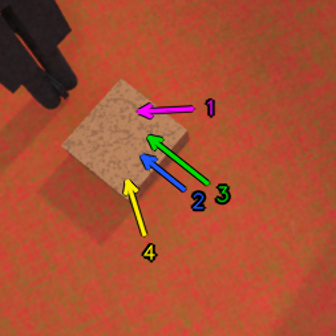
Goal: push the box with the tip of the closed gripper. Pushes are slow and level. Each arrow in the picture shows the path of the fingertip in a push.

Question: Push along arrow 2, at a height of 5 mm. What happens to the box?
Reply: It slides along with almost no turn.
